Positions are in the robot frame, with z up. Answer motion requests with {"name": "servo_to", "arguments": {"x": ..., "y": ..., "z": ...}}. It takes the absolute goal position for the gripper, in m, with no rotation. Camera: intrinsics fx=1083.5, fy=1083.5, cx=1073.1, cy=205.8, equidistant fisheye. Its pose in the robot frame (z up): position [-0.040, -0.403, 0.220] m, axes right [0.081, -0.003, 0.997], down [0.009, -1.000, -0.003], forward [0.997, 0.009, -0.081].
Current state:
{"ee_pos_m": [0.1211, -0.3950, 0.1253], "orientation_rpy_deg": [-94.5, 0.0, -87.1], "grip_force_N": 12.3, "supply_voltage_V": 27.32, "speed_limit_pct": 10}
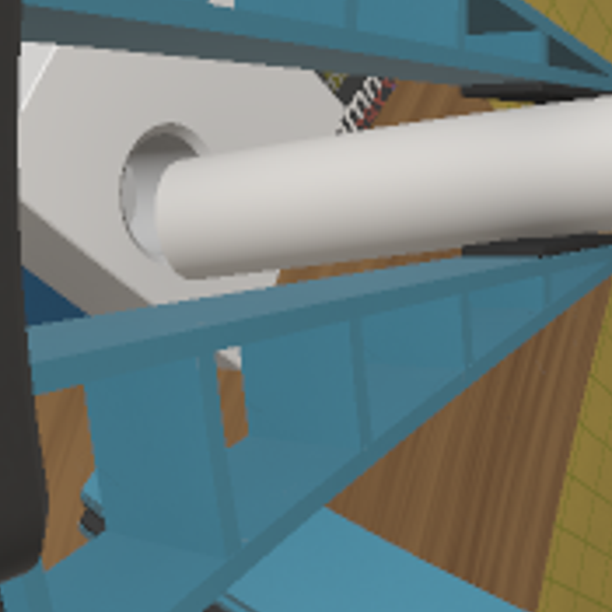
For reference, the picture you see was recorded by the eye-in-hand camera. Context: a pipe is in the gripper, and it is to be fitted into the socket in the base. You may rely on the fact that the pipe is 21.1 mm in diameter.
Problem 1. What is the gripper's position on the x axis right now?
0.1211
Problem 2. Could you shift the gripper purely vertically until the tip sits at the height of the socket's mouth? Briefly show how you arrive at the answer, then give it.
Now at [0.1211, -0.3950, 0.1253]
Move by [0.0000, 0.0000, -0.0058]
x: 0.1211 + 0.0000 = 0.1211
y: -0.3950 + 0.0000 = -0.3950
z: 0.1253 - 0.0058 = 0.1195
Final answer: {"name": "servo_to", "arguments": {"x": 0.1211, "y": -0.3950, "z": 0.1195}}
